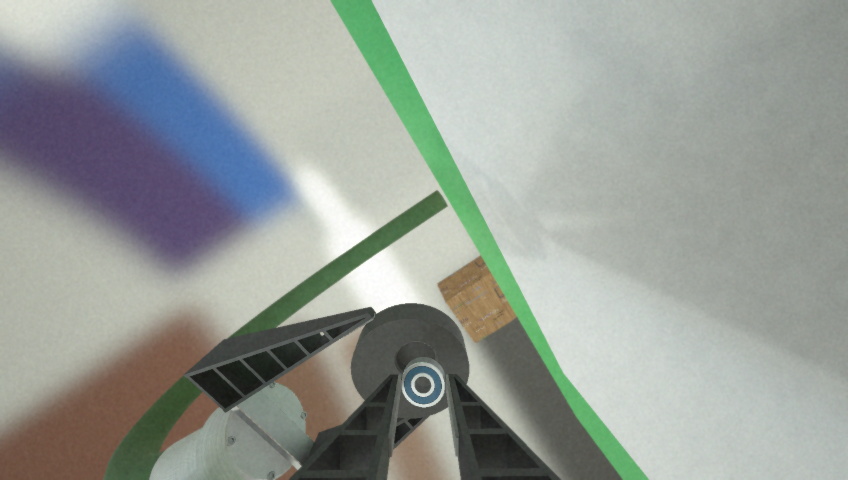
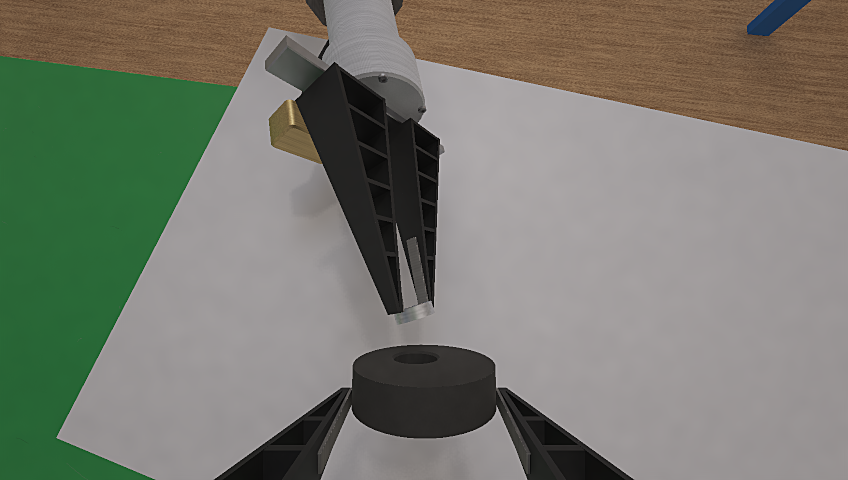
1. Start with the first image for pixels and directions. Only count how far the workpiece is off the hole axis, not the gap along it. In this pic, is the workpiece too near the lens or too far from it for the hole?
Too near

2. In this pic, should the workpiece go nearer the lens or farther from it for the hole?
Farther

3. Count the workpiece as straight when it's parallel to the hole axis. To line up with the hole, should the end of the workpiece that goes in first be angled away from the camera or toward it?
toward

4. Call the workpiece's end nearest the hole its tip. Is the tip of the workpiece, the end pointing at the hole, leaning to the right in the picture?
Yes

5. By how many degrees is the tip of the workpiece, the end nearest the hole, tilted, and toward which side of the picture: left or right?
6° to the right

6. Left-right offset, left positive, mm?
-4.0 mm
